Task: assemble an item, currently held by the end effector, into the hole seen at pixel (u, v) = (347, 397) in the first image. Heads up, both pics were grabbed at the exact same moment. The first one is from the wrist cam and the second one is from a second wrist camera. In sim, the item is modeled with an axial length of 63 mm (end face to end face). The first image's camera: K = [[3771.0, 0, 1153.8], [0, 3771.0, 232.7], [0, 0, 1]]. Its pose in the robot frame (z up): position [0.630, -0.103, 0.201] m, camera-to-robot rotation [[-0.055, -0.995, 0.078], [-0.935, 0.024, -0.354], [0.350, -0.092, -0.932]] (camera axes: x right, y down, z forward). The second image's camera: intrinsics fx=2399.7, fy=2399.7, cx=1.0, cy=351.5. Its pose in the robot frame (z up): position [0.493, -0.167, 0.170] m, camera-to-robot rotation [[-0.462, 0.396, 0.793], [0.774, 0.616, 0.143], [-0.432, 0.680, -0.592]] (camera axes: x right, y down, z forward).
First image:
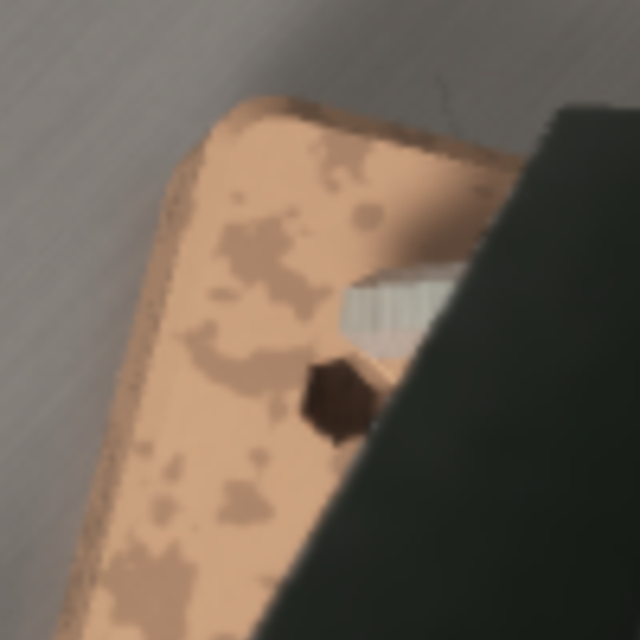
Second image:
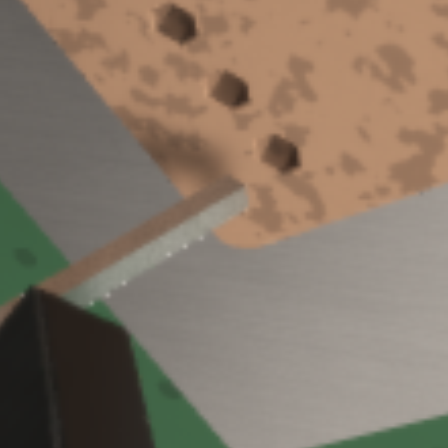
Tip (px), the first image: [372, 314]
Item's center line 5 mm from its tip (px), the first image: [429, 310]
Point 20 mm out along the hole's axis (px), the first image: [421, 372]
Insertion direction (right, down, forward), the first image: [-0.35, 0.09, 0.93]
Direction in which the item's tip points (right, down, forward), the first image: [-0.66, 0.05, 0.75]
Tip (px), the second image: [233, 194]
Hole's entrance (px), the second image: [277, 154]
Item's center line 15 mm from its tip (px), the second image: [124, 259]
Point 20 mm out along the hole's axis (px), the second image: [186, 310]
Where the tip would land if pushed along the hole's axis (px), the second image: [248, 168]
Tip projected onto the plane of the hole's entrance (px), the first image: [360, 319]
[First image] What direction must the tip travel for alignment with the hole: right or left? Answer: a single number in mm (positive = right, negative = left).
-0.5
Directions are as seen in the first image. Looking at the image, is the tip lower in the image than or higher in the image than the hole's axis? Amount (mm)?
3.6 mm higher
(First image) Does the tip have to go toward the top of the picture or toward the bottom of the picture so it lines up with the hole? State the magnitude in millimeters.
3.6 mm down
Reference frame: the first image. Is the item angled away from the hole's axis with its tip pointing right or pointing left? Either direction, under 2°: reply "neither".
Left
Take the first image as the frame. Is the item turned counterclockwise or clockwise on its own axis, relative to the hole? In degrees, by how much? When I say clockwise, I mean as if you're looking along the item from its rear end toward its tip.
11° counterclockwise
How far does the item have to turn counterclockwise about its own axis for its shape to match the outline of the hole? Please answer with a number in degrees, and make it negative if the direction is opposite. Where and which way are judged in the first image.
-11
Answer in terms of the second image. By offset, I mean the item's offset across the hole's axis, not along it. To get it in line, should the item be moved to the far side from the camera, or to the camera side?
To the camera side, 3.3 mm.
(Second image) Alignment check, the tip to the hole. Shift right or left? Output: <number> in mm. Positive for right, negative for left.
1.5
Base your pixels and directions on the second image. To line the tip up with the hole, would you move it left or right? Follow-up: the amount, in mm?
1.5 mm right
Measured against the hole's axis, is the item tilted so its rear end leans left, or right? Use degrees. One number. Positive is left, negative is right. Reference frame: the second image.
20
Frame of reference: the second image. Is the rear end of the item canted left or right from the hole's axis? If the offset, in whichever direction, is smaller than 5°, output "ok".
Left
